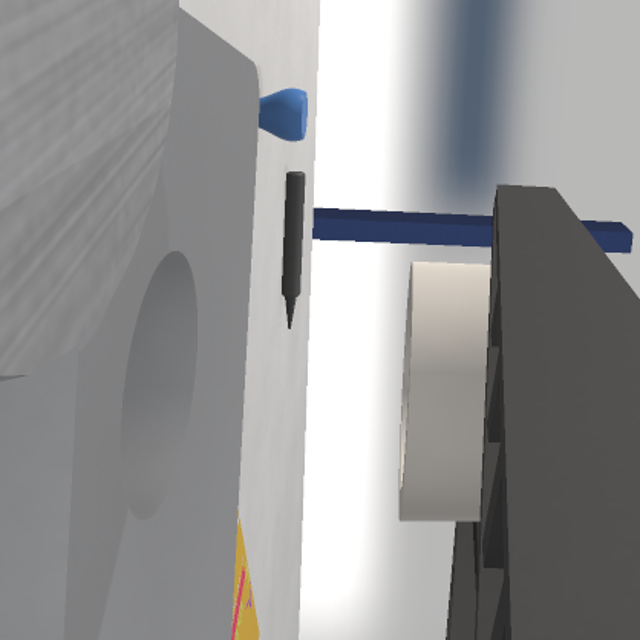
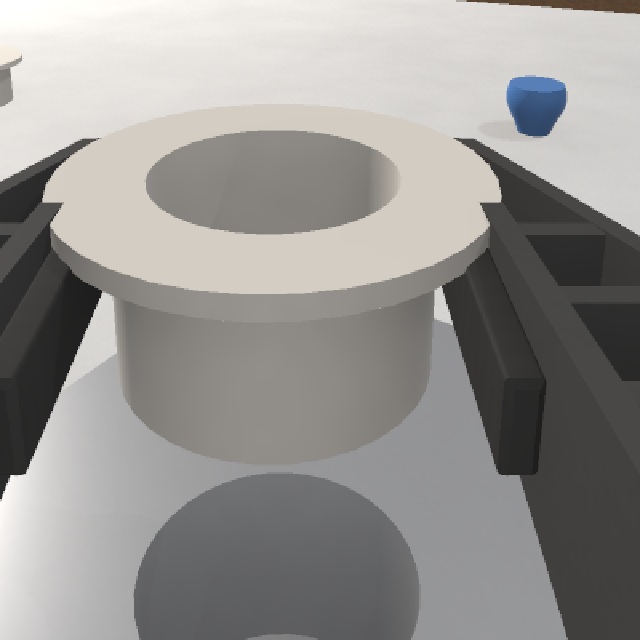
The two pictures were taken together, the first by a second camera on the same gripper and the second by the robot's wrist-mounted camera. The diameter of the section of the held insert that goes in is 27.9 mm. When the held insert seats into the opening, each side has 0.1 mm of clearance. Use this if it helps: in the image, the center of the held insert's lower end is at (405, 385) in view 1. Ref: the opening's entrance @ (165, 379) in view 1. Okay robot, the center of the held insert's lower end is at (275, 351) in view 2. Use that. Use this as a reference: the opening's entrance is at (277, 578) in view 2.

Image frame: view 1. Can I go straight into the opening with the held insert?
Yes. It's lined up and straight, so guide it straight in.
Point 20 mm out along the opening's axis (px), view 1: (351, 384)
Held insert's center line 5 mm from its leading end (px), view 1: (449, 387)
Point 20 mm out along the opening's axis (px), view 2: (275, 407)
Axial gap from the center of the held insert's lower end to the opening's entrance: 26.0 mm
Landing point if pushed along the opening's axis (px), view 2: (277, 578)
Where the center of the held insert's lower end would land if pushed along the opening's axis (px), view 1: (165, 380)
